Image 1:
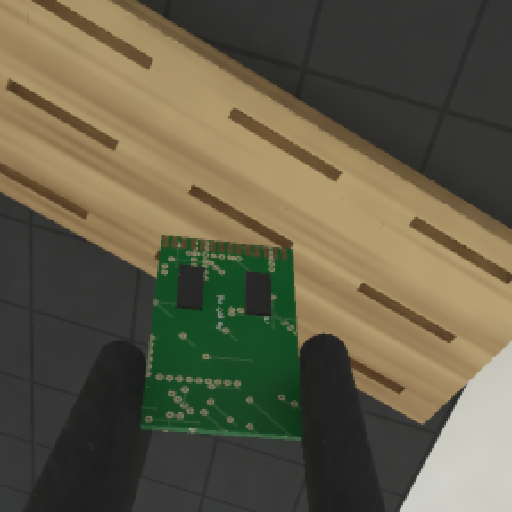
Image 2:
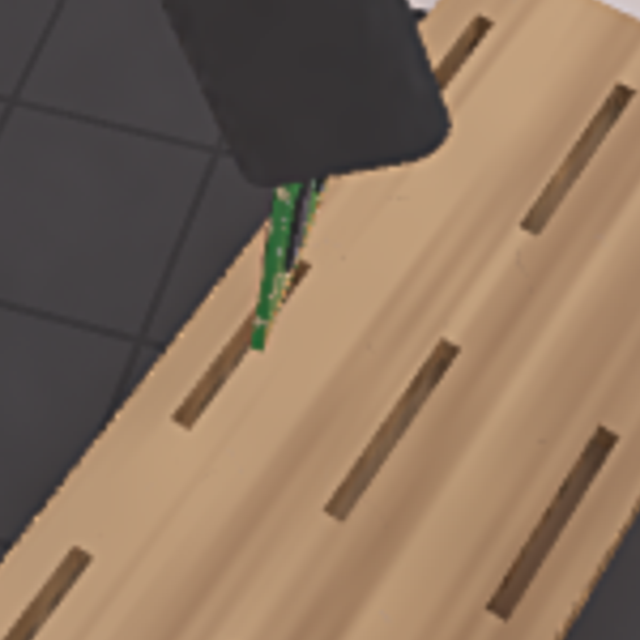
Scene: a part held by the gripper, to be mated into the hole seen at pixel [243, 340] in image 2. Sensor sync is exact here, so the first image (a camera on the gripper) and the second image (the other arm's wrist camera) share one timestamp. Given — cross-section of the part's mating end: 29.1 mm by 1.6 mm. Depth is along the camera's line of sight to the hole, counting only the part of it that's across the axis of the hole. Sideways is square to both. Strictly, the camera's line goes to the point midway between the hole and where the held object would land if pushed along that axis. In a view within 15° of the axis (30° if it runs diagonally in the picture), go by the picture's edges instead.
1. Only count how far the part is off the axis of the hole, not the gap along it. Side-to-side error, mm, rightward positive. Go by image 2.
7.3 mm

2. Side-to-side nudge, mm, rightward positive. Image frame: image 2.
-7.3 mm

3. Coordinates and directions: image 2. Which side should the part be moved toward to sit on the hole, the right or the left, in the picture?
left

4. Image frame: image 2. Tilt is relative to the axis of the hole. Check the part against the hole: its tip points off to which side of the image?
Left

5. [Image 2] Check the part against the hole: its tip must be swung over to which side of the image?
Right

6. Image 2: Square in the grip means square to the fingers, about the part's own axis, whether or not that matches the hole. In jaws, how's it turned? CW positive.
+11°

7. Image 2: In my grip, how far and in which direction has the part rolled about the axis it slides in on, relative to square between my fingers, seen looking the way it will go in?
11° clockwise

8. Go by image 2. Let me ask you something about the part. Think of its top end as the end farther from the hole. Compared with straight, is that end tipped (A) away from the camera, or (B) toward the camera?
A

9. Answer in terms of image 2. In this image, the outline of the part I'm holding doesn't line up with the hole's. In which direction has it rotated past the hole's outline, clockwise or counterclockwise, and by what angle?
Counterclockwise, 18°.

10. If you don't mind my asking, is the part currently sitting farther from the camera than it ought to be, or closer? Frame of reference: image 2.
closer
